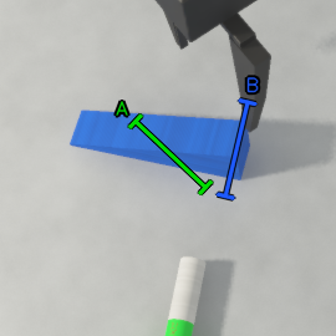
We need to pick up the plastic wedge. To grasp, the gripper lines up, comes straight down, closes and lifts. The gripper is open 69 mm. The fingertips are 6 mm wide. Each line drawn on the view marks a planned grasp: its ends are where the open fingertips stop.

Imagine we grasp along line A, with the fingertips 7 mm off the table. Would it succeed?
No
